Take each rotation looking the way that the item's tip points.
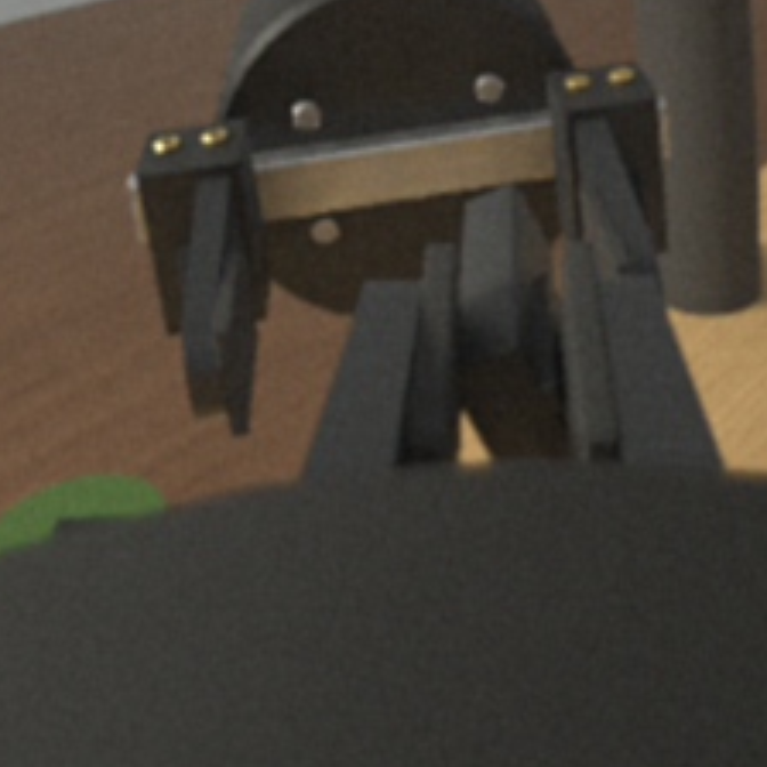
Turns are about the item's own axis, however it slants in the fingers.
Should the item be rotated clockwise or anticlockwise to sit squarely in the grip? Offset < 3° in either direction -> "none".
clockwise

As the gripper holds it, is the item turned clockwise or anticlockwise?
anticlockwise
